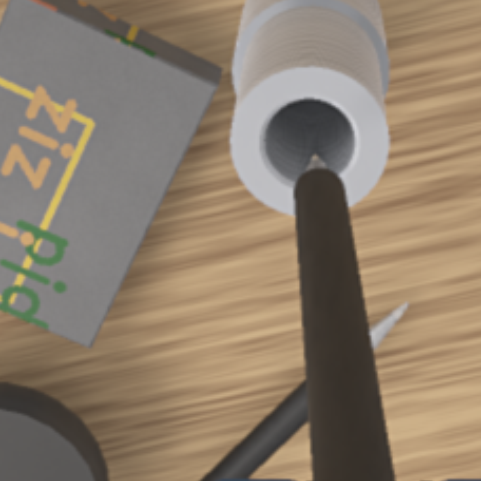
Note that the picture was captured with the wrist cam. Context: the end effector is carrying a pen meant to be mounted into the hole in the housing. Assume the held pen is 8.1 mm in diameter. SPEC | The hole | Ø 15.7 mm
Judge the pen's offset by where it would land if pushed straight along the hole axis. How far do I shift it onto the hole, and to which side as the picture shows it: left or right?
1.0 mm to the left

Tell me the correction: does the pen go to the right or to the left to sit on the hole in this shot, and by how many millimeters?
To the left, 1.0 millimeters

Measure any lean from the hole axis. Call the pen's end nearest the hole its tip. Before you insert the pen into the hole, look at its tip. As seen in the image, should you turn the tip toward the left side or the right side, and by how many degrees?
The right side, 2 degrees

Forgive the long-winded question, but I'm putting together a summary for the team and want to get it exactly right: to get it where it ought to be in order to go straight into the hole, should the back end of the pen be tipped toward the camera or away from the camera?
Away

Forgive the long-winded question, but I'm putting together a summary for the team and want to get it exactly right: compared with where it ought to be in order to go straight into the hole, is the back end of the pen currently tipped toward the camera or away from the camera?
Toward

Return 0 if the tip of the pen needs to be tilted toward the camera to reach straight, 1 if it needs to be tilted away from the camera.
0
